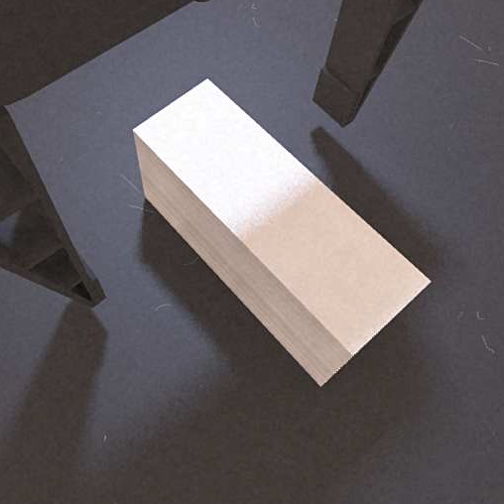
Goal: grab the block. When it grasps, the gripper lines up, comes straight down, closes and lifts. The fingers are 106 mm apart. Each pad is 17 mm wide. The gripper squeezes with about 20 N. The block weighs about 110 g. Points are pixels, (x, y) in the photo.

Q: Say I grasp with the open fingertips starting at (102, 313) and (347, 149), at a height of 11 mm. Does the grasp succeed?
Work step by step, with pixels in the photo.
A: Way in: clear.
The fingers overlap it by 32 mm from their tips.
Width at the pads: 31 mm
Once gripped, the pads press on it about 5° from head-on.
Weight: about 110 g
Center of mass: (263, 231), 11 mm horizontally from the middle of where it's gripped
The pads can hold that.
Answer: Yes.
